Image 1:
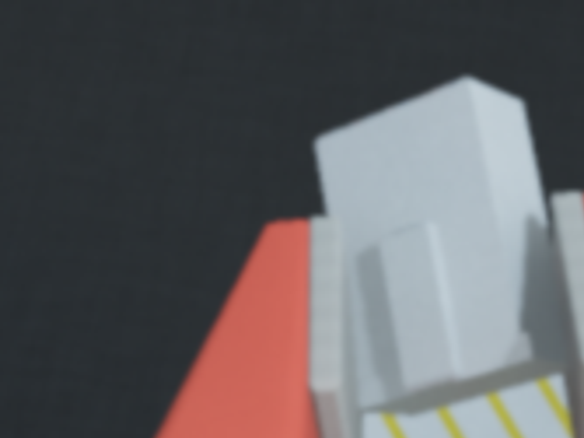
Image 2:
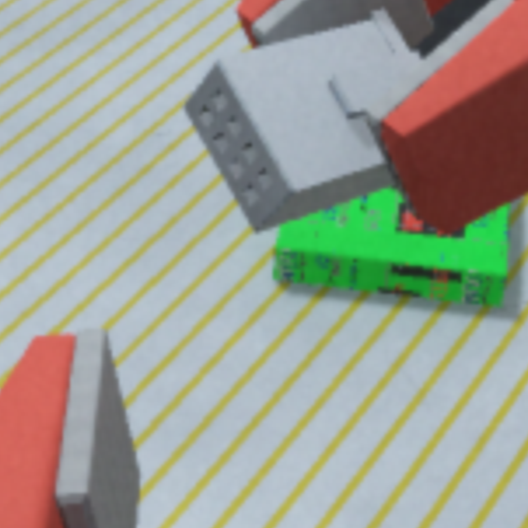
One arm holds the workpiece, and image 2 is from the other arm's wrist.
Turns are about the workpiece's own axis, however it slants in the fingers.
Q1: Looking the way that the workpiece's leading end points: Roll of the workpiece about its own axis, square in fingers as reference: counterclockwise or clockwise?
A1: Counterclockwise
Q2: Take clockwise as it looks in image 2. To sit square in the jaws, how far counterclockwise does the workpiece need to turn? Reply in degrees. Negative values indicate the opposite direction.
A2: +31
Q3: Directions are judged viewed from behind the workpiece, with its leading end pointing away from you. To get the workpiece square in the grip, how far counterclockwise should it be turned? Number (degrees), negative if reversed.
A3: -31
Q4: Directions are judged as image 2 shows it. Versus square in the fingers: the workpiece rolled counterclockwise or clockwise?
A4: Clockwise
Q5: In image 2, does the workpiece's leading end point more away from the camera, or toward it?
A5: Toward
